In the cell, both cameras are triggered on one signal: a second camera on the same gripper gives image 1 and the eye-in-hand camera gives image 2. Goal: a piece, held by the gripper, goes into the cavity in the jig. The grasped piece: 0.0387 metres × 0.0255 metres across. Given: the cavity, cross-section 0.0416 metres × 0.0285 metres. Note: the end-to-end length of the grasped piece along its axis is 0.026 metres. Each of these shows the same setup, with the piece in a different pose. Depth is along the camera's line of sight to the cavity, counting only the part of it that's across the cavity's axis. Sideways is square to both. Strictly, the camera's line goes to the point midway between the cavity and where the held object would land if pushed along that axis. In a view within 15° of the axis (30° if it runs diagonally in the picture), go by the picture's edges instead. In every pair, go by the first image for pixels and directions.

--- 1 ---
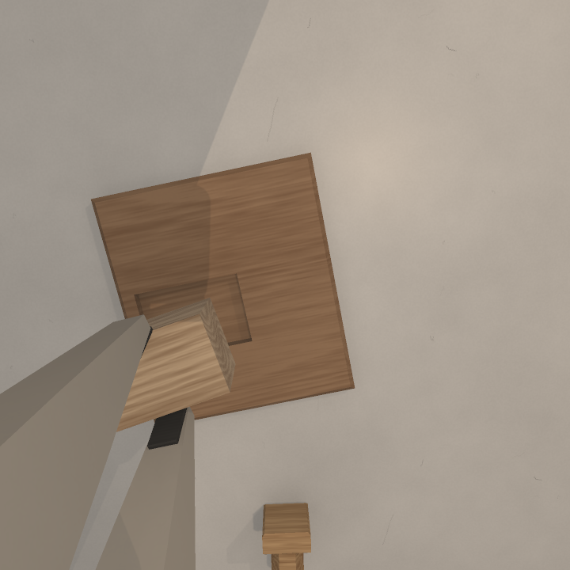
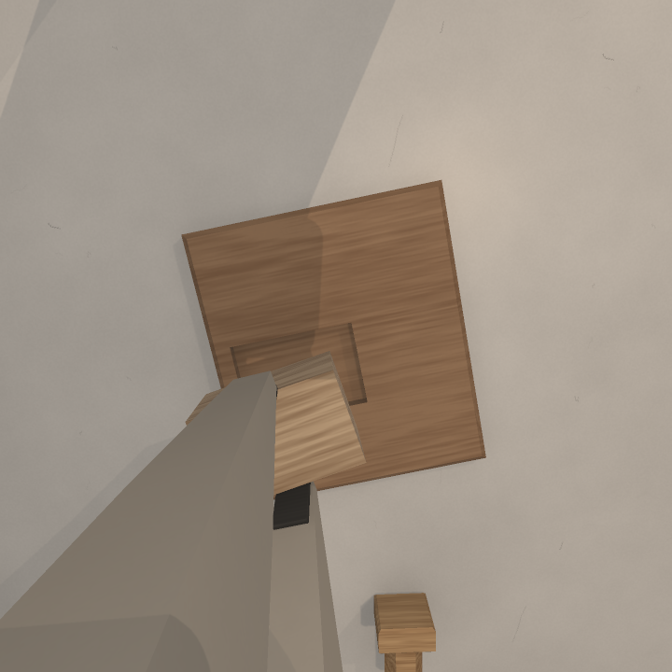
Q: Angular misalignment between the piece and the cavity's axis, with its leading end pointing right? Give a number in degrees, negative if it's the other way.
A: -2
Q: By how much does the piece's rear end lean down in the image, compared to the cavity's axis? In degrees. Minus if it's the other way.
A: -2
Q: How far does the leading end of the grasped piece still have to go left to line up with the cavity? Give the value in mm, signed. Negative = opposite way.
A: -3.9
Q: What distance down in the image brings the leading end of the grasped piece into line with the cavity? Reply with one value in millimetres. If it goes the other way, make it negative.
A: -4.9
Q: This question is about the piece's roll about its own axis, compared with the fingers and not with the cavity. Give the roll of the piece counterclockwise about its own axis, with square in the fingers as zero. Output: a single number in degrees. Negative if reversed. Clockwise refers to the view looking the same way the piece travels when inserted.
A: 2
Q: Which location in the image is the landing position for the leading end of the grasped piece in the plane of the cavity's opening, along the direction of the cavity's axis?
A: [184, 330]
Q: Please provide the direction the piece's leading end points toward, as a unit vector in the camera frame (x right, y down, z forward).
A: [-0.04, -0.16, 0.99]

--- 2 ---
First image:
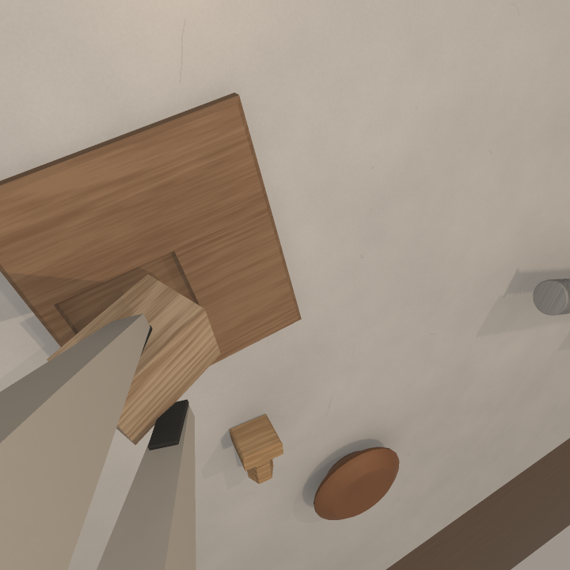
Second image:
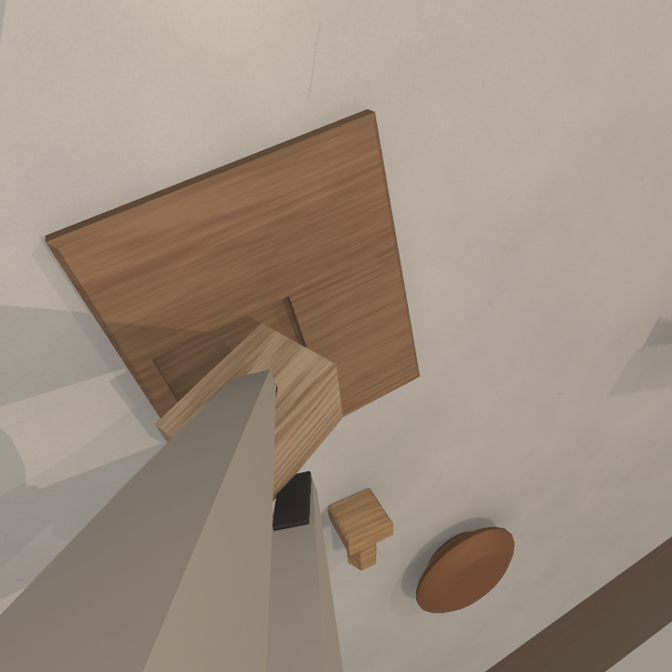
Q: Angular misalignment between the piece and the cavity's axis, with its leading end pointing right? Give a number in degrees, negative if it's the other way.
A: -28
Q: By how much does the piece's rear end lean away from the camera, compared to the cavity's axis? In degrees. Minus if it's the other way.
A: 7
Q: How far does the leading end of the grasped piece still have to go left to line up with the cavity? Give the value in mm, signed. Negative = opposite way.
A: -8.1
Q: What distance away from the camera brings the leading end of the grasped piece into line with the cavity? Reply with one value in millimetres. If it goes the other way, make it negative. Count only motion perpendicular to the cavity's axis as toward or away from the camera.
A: -1.6
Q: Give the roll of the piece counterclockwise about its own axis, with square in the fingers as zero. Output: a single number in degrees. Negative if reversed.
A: 10
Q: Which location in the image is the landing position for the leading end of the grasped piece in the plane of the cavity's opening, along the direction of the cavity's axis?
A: [111, 318]
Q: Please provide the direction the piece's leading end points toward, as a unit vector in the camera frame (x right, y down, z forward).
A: [-0.80, -0.42, 0.44]

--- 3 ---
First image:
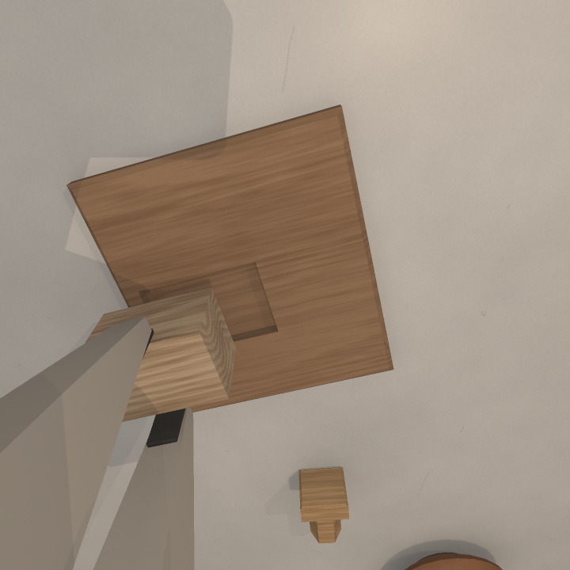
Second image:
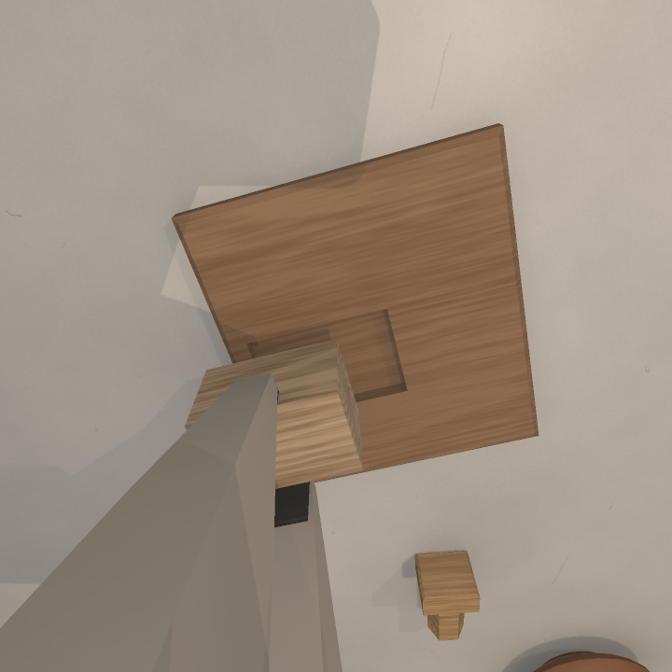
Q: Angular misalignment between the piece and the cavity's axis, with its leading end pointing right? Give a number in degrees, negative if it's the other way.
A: 0
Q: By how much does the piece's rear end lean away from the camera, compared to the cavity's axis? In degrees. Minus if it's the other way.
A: 0
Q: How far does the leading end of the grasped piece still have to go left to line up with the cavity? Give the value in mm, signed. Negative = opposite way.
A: -10.5
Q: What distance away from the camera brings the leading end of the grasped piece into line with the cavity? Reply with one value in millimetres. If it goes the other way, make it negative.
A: -9.7
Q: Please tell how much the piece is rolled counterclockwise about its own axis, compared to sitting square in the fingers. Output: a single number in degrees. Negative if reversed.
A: 0
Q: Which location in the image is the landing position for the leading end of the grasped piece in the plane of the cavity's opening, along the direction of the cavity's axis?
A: [173, 325]
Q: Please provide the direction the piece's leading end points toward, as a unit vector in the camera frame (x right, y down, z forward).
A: [-0.01, -0.48, 0.88]

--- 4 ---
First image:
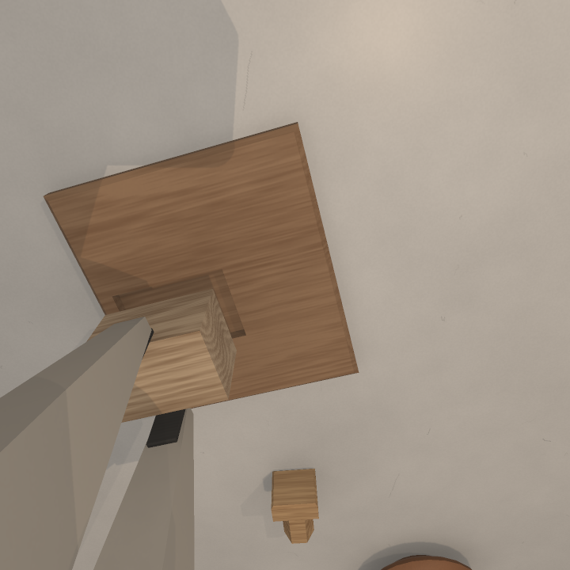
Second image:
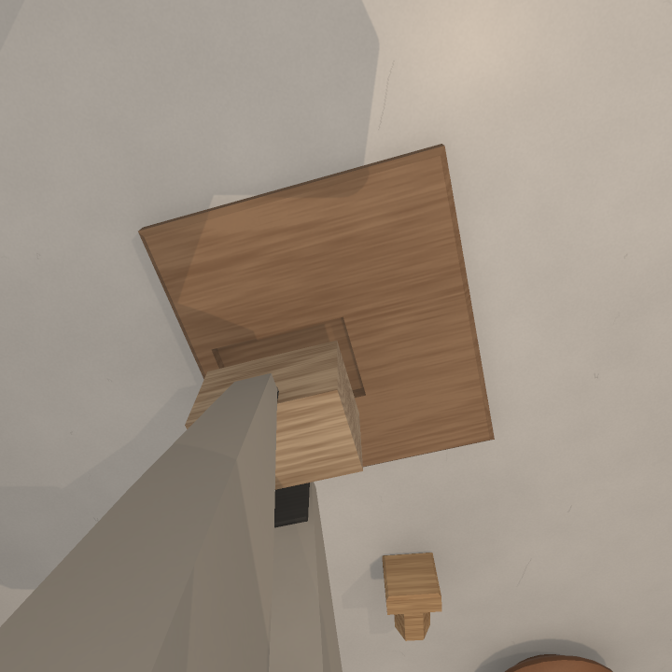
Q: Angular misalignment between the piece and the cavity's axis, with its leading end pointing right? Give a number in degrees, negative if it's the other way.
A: 0
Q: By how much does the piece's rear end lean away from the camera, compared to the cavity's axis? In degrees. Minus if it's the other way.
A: 0
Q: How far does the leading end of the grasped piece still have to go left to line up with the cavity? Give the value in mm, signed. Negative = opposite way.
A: -0.5
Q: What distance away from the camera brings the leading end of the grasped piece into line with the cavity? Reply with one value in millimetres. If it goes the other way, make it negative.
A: -0.9
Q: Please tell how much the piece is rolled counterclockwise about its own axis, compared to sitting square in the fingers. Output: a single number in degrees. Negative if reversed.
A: 0
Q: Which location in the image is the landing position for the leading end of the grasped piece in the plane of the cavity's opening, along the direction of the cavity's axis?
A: [178, 317]
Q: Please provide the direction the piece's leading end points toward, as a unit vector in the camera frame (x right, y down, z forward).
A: [0.00, -0.45, 0.89]

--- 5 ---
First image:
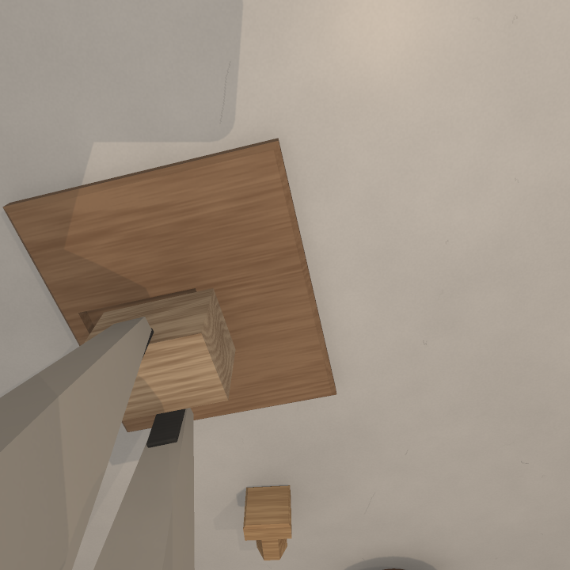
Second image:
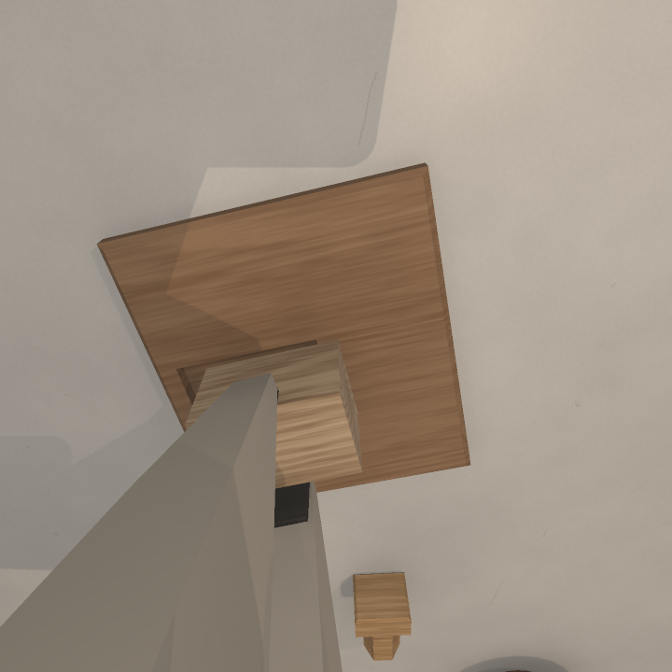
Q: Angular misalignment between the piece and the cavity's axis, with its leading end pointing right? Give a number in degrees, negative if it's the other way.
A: 0
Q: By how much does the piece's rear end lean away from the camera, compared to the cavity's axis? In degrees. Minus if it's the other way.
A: 0
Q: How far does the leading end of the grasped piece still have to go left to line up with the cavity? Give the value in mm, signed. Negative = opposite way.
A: 5.9
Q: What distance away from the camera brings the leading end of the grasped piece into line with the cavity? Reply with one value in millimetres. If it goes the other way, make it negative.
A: 4.7
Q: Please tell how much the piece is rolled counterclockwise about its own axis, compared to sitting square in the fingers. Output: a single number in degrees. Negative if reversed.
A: -2
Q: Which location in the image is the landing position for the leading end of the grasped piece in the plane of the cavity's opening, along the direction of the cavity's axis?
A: [171, 330]
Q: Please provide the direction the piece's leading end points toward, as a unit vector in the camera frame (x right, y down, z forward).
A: [-0.01, -0.48, 0.88]
